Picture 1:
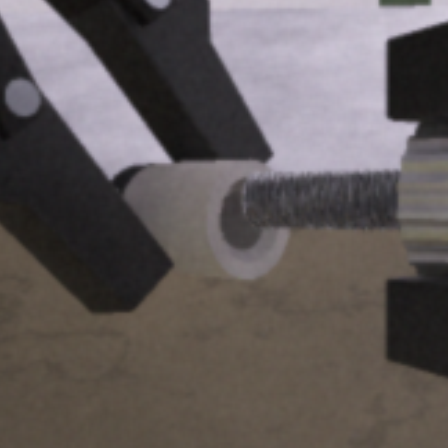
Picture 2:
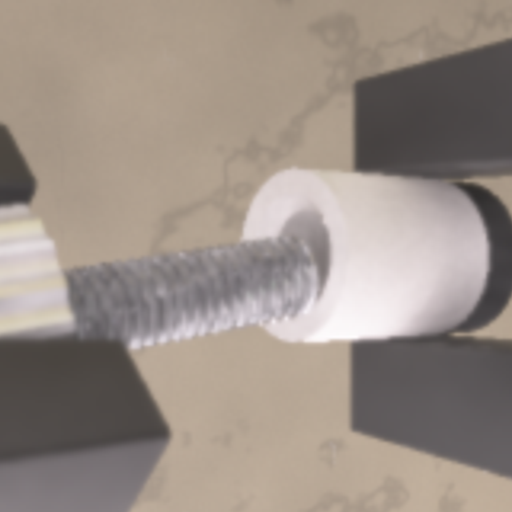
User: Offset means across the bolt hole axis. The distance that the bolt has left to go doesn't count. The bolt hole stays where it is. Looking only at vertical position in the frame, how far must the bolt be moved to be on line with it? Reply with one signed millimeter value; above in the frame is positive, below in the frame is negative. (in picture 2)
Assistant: +1.9 mm

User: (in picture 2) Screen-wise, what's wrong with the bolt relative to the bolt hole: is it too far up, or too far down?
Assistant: It's too far down on the screen.

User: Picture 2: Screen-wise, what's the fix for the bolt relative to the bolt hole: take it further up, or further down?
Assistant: Take it further up on the screen.

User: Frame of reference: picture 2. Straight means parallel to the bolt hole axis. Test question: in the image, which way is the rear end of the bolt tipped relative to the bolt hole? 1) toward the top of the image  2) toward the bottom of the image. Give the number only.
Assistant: 2

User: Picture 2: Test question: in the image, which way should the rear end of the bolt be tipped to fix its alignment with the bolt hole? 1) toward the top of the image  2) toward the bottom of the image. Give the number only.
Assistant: 1

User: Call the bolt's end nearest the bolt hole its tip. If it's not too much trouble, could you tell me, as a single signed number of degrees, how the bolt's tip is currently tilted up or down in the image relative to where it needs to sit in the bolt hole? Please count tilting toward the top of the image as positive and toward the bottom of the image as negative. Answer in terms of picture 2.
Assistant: +8.5°

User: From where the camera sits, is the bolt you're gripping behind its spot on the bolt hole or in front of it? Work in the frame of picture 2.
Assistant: In front

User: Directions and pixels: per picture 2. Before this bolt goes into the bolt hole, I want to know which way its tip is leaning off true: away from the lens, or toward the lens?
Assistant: Toward the lens
